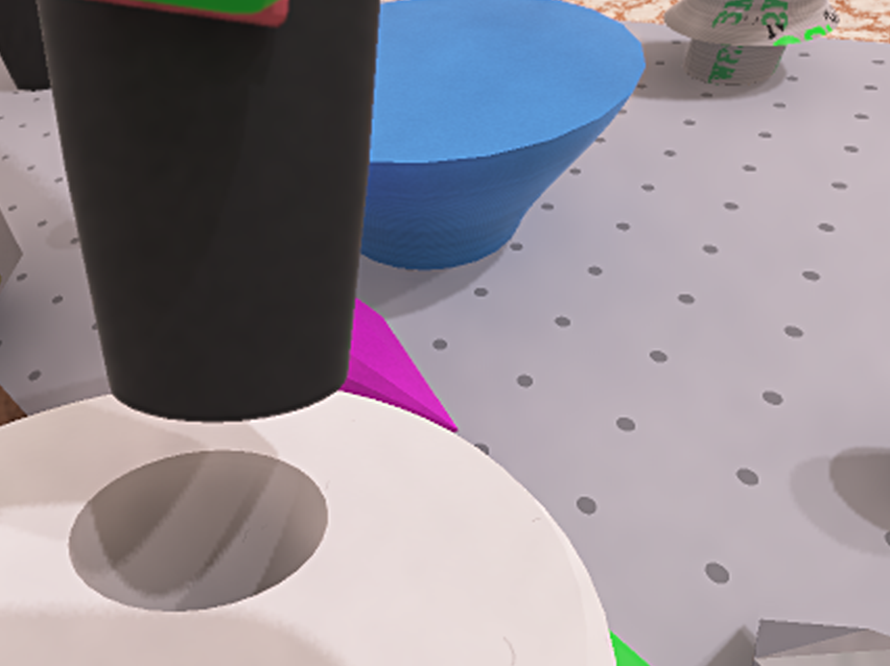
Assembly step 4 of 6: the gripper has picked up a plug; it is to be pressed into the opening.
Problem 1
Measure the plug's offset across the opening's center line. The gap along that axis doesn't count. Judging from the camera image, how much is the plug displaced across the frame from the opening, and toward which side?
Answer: 2 mm toward the right

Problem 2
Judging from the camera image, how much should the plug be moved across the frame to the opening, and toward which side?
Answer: 2 mm toward the left
